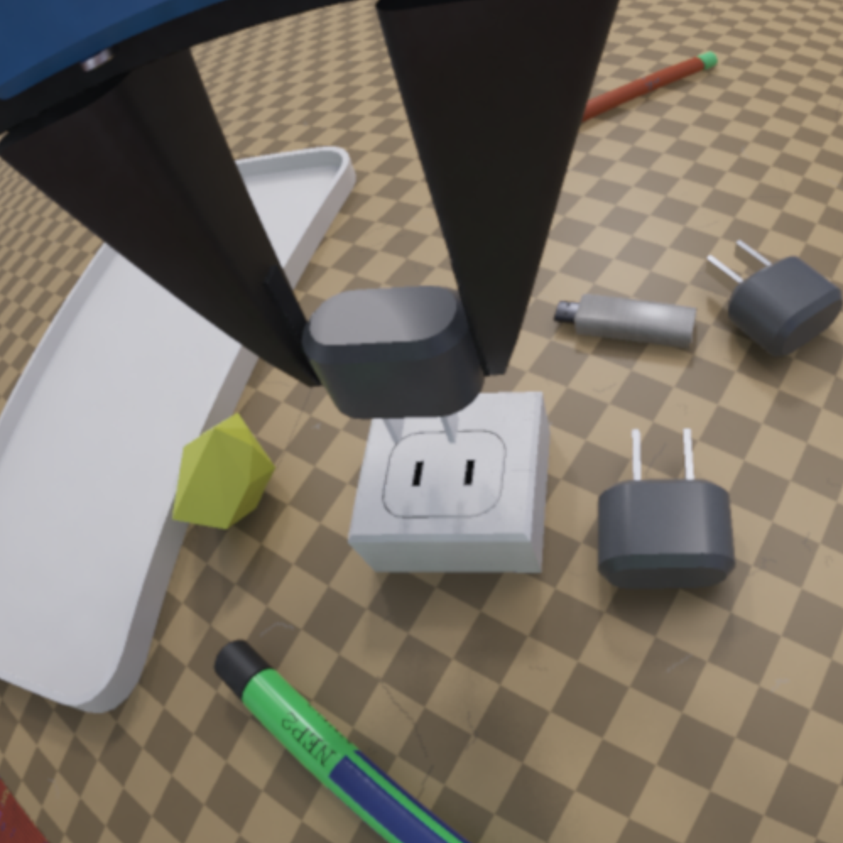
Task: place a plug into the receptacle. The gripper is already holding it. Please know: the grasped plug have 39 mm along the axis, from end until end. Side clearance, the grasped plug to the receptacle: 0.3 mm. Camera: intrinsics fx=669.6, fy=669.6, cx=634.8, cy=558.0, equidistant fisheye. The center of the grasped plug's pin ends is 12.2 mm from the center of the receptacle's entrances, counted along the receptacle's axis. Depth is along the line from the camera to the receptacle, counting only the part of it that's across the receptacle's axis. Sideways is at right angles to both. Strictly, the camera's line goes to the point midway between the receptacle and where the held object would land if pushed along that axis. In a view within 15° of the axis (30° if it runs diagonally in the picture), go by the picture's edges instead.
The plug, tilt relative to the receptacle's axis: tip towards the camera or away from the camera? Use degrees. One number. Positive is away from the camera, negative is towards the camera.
2

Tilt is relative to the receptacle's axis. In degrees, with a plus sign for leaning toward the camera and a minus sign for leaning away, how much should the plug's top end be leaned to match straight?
-2°

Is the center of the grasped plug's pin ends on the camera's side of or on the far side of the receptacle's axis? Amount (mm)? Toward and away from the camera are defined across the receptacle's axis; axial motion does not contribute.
3.6 mm to the far side

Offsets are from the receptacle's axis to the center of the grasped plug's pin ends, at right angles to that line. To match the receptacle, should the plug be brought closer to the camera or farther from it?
Closer
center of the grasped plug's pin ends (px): [426, 432]
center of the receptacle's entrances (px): [443, 472]
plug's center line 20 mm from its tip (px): [405, 378]
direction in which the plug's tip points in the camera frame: [-0.05, 0.37, 0.93]
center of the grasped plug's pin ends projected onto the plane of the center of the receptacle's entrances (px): [440, 460]
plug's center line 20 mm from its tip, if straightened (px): [401, 377]
